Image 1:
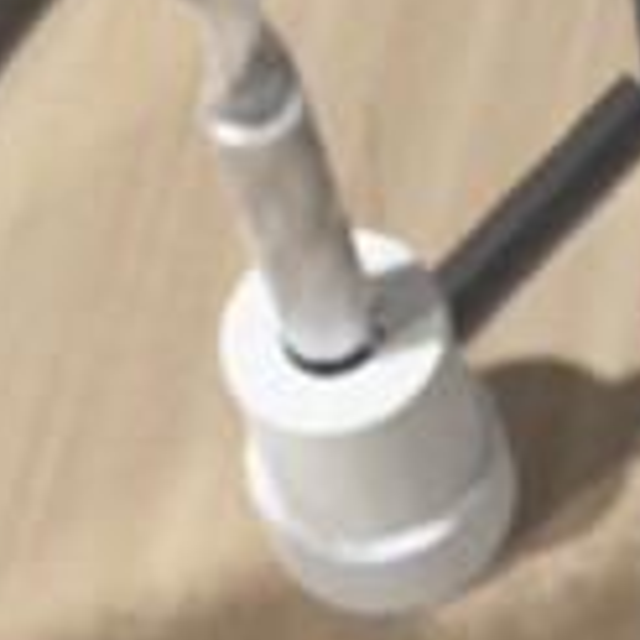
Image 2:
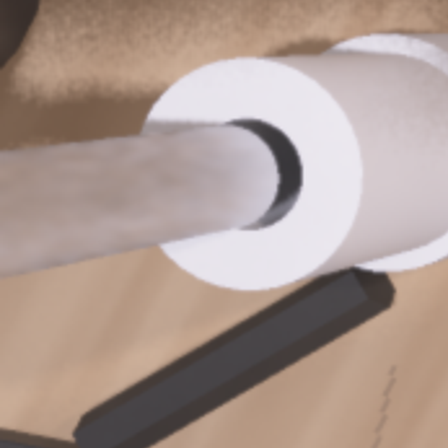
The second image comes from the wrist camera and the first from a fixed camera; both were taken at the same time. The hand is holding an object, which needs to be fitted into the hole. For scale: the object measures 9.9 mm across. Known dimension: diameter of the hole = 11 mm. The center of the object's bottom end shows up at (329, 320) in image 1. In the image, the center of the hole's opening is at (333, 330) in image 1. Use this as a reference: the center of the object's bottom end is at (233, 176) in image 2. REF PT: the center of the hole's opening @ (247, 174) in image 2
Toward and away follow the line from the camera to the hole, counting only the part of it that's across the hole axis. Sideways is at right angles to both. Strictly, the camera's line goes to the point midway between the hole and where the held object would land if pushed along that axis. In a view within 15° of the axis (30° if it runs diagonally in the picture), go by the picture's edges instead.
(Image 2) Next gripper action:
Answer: It's lined up and straight, so push it straight in.
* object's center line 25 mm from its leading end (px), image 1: (287, 199)
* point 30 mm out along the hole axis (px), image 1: (283, 187)
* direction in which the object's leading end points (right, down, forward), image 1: [0.01, 0.61, 0.79]
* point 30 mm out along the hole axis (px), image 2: (25, 208)
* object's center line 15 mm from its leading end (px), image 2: (129, 193)
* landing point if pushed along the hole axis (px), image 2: (247, 174)
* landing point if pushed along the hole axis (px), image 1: (333, 330)
